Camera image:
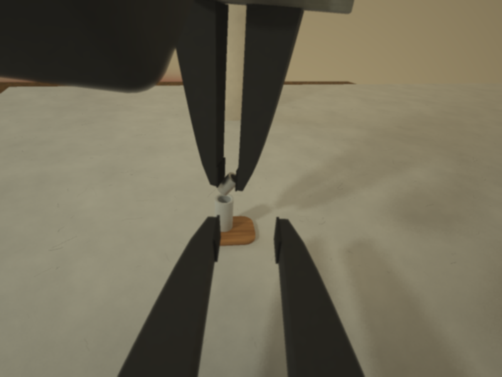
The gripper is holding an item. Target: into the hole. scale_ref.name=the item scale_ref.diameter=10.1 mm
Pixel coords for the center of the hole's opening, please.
(224, 198)
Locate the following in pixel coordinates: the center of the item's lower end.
(222, 189)
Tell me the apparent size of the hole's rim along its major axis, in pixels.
13 px
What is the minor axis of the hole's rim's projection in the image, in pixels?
8 px
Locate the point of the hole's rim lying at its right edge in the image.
(231, 198)
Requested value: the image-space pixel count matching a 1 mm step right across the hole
1.3
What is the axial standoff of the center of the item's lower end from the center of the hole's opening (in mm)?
10.6 mm
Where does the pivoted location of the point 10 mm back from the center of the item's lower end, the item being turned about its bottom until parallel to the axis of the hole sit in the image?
(222, 178)
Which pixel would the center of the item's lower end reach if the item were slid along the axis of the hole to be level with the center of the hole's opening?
(222, 201)
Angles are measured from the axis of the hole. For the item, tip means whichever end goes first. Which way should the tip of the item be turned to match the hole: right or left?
Right
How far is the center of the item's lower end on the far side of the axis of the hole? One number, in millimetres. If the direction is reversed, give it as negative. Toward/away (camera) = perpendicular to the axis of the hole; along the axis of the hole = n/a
-4.0
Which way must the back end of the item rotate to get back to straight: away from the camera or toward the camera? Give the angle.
Away from the camera, 10°
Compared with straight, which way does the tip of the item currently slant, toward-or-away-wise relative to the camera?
Away from the camera
